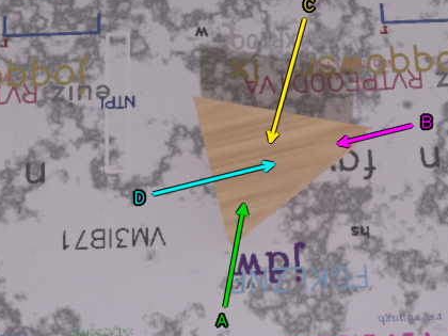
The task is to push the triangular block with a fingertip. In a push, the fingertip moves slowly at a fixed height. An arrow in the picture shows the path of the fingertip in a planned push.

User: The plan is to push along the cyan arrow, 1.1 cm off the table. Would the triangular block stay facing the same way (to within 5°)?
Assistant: Yes
